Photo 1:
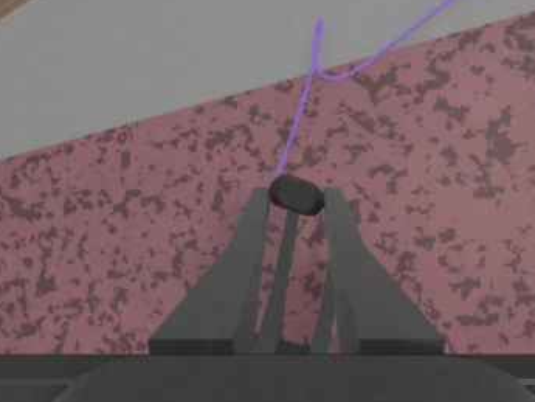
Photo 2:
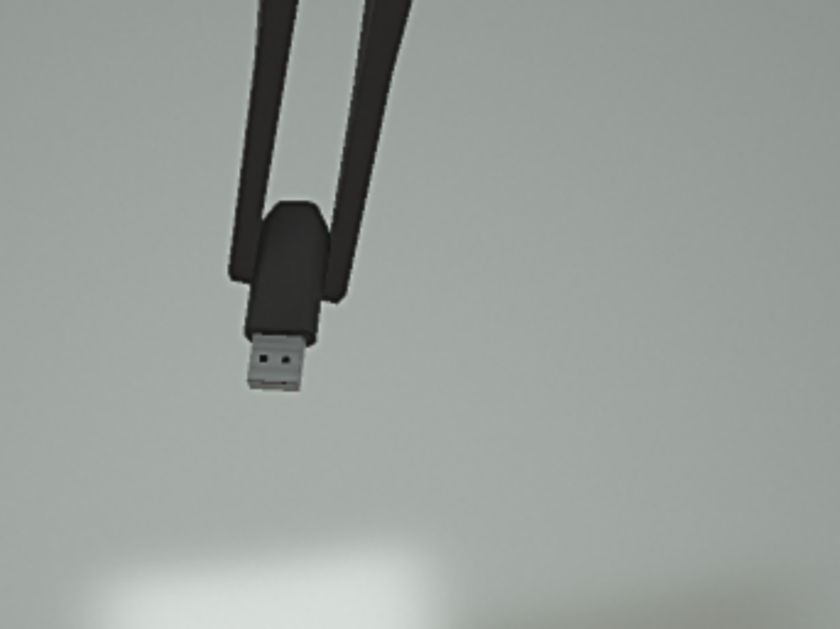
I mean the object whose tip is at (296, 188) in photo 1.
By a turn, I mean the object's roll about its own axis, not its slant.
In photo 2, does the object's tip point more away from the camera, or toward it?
toward
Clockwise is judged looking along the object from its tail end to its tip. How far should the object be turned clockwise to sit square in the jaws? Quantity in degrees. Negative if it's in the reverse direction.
-19.4
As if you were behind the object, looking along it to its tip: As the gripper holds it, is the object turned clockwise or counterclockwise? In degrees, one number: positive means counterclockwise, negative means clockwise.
-19.4
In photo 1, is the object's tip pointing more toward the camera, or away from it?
away
